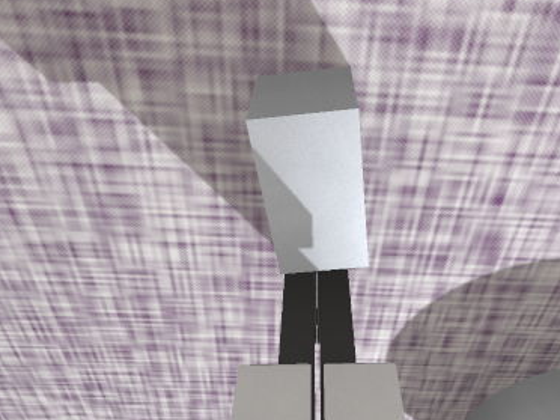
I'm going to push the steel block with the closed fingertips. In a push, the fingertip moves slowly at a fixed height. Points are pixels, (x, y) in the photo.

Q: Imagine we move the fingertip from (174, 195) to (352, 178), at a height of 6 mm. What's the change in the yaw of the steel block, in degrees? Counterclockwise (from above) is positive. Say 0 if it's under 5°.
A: 56
